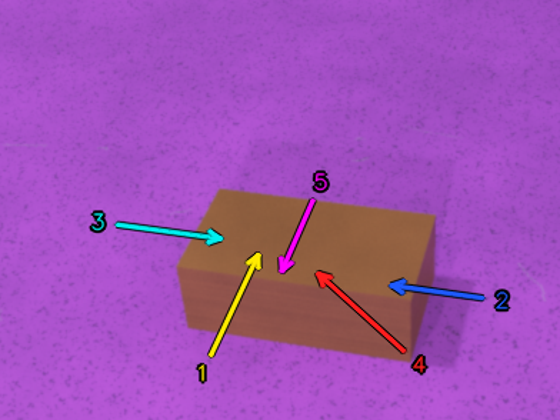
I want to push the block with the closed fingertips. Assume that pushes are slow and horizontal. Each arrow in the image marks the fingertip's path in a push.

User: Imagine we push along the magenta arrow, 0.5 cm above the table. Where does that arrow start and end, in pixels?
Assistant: From [312, 200] to [281, 270]

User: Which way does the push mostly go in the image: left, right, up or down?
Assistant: down

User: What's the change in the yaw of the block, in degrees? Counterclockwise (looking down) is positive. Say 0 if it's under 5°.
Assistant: 17
